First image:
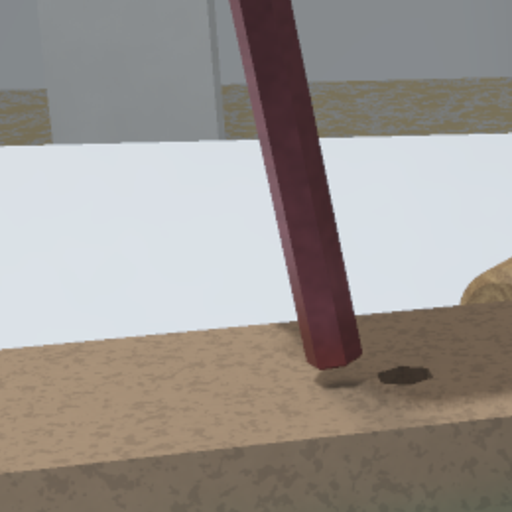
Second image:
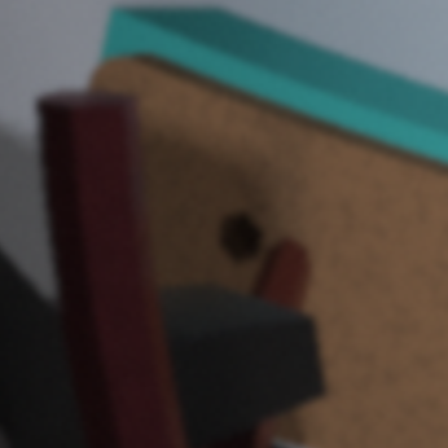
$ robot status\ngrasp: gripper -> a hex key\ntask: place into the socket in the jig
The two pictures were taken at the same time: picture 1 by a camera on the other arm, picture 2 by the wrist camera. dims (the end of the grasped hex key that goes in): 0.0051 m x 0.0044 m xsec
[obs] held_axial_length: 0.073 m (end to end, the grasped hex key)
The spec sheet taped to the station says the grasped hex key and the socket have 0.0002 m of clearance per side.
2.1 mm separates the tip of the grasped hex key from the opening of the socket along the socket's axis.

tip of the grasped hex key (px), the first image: (335, 361)
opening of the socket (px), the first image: (404, 375)
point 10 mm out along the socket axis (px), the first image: (399, 269)
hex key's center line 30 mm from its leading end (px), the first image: (266, 29)
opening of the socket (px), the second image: (240, 237)
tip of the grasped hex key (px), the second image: (290, 260)
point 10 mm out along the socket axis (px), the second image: (214, 257)
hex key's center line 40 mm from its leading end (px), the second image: (243, 407)
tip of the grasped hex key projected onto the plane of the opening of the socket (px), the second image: (294, 256)
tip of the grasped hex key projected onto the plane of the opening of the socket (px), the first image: (336, 383)
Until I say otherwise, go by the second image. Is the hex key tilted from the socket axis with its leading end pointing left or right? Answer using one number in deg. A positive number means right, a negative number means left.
-7
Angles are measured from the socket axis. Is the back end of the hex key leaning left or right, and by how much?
Right, 7°
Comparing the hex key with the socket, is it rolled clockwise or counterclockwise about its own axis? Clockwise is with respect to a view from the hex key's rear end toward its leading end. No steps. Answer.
counterclockwise
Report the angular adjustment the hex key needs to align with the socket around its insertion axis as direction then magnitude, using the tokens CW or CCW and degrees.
CW 17
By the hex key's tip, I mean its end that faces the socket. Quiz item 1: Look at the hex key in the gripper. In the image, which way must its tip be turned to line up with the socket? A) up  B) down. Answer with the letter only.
B
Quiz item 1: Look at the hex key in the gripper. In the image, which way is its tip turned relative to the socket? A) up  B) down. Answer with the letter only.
A
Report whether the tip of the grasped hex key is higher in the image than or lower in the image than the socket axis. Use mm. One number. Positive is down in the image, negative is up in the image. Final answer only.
+1.5
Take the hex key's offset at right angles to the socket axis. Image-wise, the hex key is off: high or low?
Low
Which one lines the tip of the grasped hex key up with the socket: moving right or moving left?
left
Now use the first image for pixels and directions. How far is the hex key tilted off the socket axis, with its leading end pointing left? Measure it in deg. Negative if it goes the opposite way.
-8
